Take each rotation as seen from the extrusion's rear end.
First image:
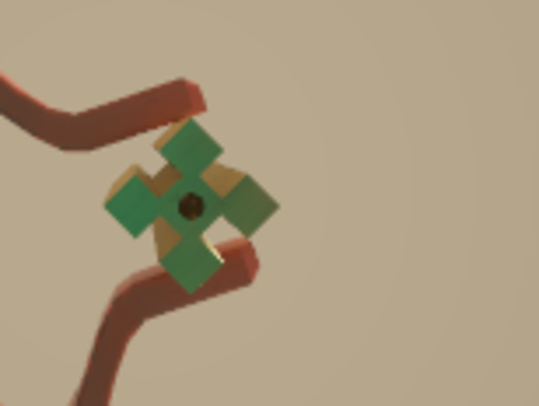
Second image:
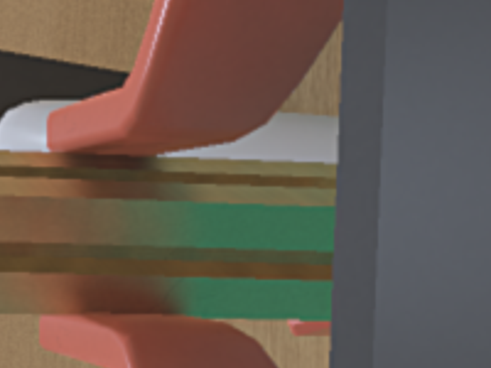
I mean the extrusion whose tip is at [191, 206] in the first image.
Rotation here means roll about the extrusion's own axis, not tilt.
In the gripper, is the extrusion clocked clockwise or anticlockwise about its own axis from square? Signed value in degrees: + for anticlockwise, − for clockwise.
-26
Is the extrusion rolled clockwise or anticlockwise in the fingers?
clockwise
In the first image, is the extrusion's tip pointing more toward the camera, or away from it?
toward
